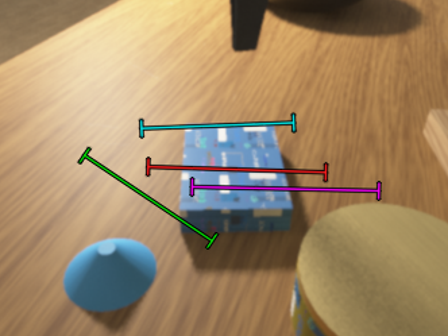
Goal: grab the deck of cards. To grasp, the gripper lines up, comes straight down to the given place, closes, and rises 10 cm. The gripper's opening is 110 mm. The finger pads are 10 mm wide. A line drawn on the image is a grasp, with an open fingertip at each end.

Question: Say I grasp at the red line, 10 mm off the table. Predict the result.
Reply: It's held firmly, and lifts cleanly.
